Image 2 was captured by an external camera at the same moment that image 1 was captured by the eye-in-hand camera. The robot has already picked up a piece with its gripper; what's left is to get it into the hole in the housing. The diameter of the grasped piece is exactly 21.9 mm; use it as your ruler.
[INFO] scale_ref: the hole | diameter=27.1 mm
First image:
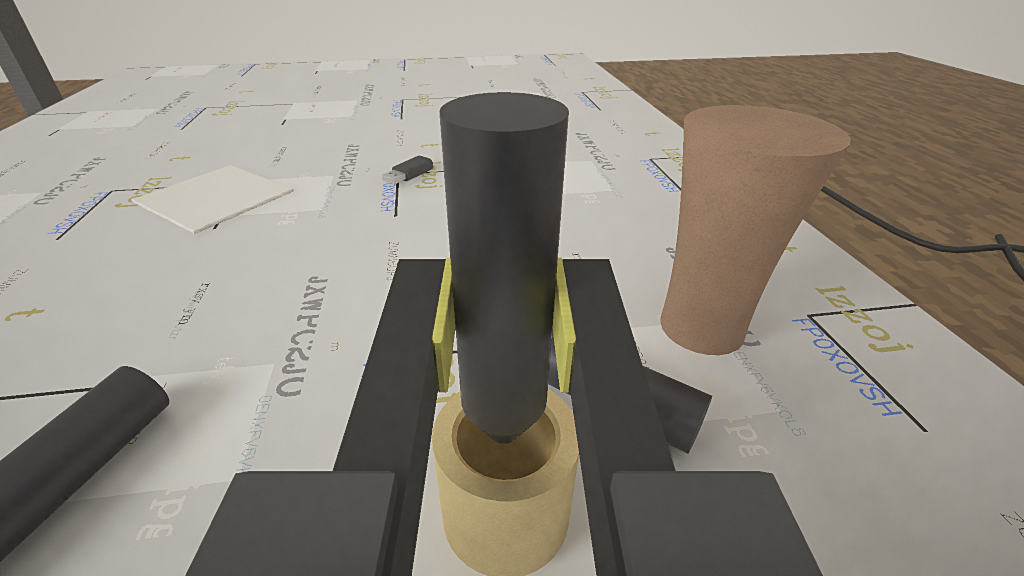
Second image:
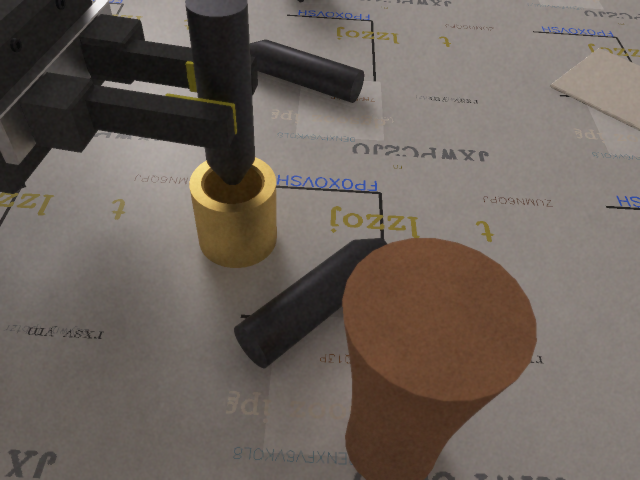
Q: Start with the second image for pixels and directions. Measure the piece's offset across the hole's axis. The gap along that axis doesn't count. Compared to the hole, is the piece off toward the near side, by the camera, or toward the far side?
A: Toward the far side, 0.6 mm.
